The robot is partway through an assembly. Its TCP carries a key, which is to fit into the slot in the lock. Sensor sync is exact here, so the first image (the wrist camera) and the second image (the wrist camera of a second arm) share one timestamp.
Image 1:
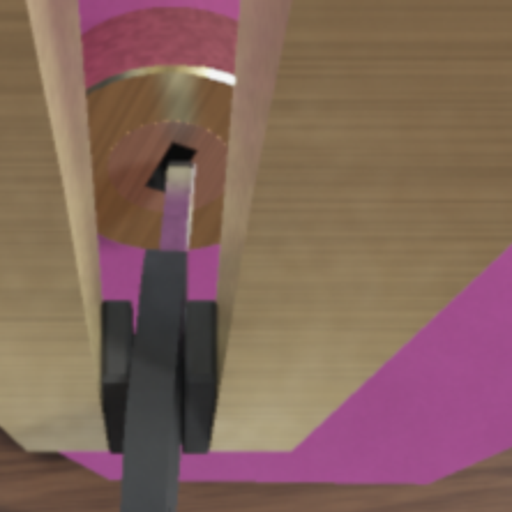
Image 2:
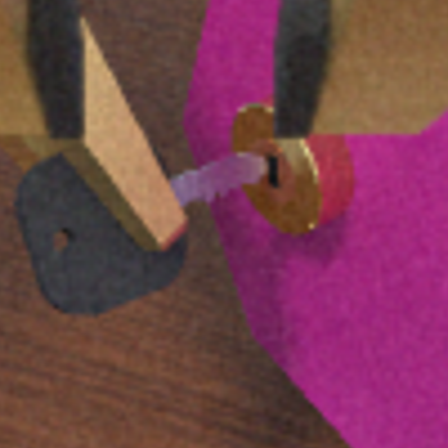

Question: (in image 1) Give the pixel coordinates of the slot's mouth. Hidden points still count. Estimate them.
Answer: (170, 168)

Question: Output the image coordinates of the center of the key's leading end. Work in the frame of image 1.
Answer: (182, 169)

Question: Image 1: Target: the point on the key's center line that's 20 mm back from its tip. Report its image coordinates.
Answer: (166, 333)

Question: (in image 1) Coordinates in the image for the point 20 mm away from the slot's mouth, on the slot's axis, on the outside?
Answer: (171, 337)

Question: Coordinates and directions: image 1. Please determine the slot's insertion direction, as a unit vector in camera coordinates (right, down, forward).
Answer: [0.00, -0.87, 0.49]

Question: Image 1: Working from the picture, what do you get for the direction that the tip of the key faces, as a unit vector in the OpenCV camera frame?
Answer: [0.08, -0.84, 0.53]

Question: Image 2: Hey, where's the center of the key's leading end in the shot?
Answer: (262, 163)

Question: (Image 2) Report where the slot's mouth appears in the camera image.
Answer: (273, 170)

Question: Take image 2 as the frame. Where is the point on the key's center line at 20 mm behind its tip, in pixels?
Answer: (164, 201)

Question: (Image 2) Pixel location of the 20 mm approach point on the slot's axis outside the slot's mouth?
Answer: (181, 214)

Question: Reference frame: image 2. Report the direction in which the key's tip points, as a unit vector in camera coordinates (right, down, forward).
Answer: [0.84, -0.34, 0.42]

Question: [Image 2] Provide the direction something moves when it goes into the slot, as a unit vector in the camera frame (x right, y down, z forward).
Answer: [0.79, -0.39, 0.48]

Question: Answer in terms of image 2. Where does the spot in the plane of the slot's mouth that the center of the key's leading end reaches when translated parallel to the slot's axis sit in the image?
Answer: (272, 158)

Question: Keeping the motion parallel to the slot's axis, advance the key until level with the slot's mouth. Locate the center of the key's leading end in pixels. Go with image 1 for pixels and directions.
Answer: (182, 151)

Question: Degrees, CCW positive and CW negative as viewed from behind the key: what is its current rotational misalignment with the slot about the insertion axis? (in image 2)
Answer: 24°

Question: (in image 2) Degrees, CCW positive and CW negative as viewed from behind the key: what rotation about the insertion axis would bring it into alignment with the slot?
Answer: -24°

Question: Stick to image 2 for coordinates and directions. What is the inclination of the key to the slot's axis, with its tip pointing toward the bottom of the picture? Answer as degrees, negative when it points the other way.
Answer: 4

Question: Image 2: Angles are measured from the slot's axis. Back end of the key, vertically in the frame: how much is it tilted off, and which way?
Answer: 4°, up

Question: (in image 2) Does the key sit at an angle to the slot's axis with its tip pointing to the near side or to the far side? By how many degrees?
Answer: 3° to the near side

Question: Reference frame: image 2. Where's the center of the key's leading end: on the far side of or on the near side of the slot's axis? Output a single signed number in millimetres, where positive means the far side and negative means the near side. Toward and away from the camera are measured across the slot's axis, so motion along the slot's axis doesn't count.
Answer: -1

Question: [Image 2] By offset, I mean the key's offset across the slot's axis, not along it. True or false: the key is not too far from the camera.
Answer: True

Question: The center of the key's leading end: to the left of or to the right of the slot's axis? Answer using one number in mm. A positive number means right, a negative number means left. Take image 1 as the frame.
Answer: 1

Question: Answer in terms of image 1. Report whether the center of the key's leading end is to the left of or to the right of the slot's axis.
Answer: Right
